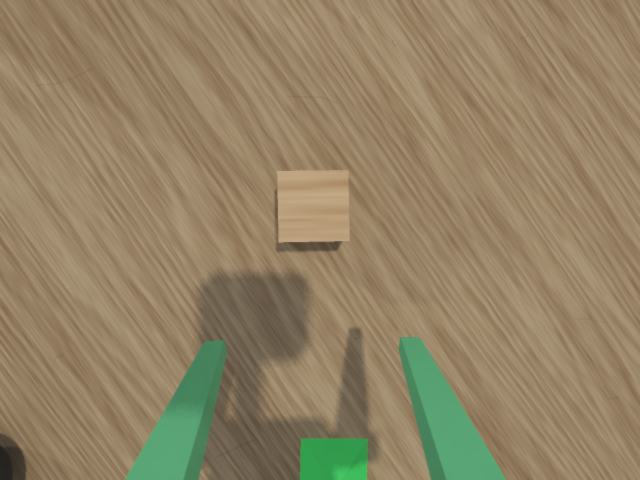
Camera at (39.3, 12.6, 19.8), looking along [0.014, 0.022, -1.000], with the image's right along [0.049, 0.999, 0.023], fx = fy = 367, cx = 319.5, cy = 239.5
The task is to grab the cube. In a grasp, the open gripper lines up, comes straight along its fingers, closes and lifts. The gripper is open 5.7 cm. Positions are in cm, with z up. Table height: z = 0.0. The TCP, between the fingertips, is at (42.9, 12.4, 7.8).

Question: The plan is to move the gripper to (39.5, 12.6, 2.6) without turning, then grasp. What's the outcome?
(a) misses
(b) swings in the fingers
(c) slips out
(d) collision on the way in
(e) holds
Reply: e
